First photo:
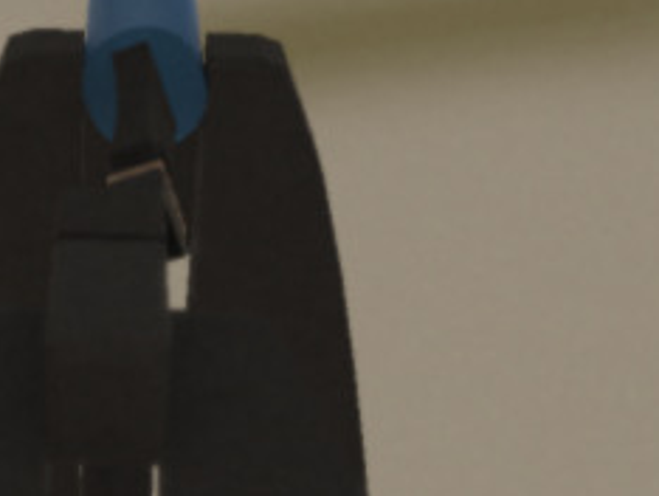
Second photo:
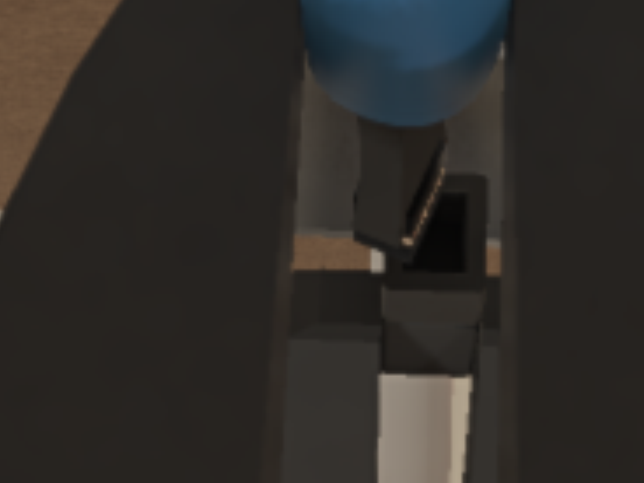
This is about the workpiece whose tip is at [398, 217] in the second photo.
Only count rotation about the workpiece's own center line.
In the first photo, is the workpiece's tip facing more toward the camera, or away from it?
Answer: toward
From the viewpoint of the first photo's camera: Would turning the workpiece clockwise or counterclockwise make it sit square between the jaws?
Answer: clockwise
